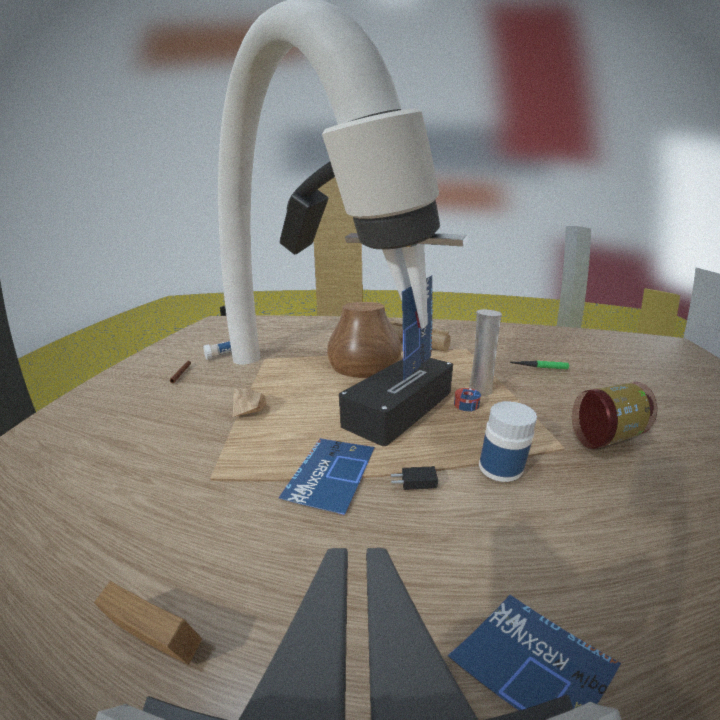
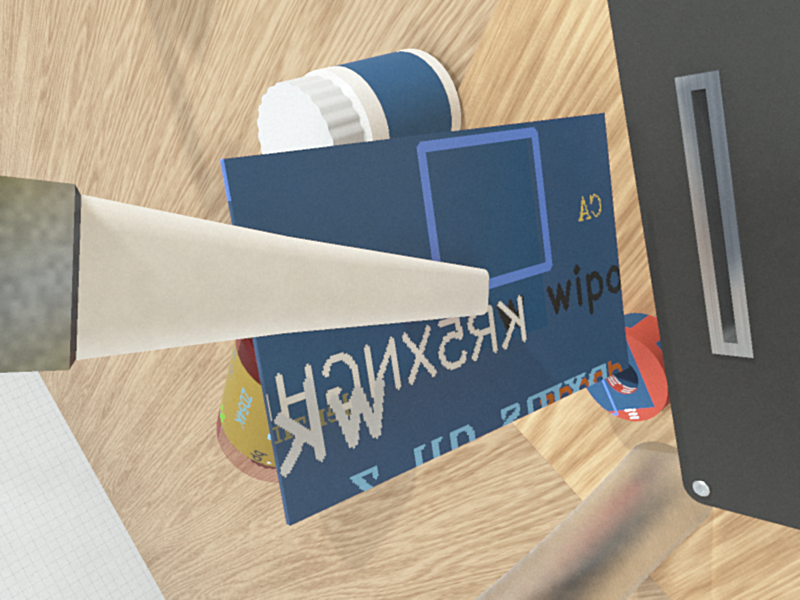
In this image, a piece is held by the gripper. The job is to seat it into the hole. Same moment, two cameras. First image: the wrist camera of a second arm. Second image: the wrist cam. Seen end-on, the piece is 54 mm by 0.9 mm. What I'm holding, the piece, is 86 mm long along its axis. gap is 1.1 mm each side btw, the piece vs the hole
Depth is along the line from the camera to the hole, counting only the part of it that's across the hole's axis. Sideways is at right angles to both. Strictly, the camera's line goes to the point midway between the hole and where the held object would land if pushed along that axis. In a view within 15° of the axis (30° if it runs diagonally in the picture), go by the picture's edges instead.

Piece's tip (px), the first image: (418, 367)
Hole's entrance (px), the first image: (408, 381)
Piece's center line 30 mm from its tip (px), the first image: (418, 339)
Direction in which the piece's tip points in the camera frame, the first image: [0.08, 0.86, 0.50]
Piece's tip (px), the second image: (616, 243)
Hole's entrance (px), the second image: (715, 222)
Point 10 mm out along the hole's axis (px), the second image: (692, 237)
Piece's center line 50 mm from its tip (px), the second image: (441, 295)
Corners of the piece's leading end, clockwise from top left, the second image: (602, 119), (606, 119), (629, 361), (625, 360)
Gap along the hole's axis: 18.8 mm
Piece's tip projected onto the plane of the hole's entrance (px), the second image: (661, 216)
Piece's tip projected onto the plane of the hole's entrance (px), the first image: (417, 384)
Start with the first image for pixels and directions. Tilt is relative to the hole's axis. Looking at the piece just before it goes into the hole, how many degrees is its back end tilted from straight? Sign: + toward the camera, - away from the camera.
+9°
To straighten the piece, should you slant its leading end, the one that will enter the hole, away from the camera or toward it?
toward
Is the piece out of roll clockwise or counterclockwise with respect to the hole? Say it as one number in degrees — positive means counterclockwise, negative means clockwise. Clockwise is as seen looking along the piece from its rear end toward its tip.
1
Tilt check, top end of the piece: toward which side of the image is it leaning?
Left
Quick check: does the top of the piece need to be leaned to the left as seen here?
No.
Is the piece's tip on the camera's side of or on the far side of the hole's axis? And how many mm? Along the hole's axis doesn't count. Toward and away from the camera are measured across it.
Camera's side, 7.6 mm
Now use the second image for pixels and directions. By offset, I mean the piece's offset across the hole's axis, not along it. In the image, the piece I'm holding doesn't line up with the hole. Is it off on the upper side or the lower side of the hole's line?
upper
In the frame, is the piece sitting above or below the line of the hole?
Above
